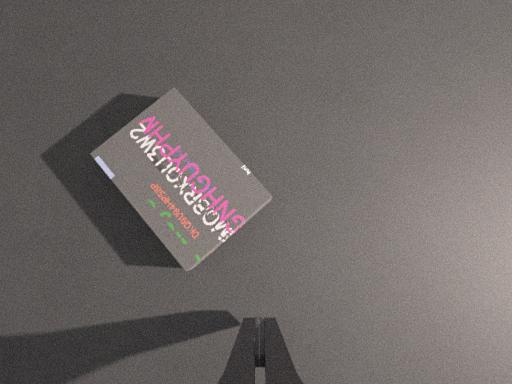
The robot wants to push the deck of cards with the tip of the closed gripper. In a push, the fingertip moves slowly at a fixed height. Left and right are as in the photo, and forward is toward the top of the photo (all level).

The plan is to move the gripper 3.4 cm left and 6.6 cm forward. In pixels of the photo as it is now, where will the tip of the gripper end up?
[199, 200]

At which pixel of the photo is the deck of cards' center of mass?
[183, 177]

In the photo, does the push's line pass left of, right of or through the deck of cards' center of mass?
Through it

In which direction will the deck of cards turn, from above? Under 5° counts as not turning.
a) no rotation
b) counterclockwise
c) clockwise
a
